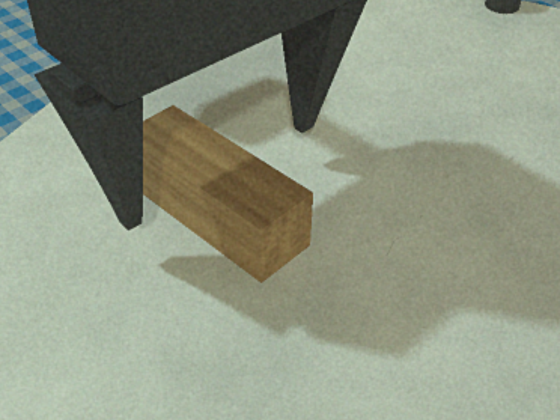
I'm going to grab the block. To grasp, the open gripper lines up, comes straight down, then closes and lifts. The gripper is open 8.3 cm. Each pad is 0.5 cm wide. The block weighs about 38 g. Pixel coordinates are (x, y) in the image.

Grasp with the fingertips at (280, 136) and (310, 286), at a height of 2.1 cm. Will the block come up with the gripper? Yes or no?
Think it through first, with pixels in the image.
Way in: clear.
The fingers overlap it by 0.7 cm from their tips.
They meet a corner or a slope.
That's too steep for friction to hold.
Answer: No
